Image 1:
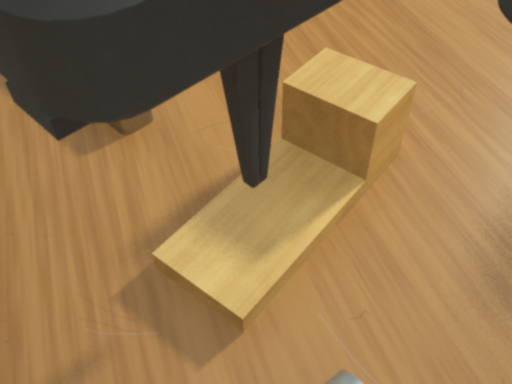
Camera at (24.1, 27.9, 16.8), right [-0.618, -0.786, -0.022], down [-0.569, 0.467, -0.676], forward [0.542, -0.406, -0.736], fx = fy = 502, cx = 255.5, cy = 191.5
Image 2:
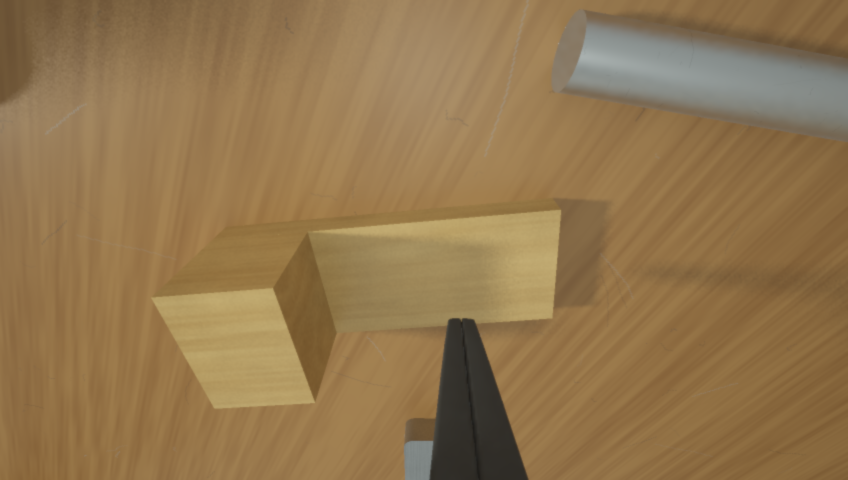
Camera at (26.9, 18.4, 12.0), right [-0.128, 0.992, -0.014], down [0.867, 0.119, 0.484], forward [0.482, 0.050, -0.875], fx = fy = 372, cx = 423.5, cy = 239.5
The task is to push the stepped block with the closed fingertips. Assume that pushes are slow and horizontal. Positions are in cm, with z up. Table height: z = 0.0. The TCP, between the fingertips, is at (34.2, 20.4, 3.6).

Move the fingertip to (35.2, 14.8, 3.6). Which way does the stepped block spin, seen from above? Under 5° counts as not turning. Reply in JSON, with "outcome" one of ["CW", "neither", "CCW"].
{"outcome": "neither"}
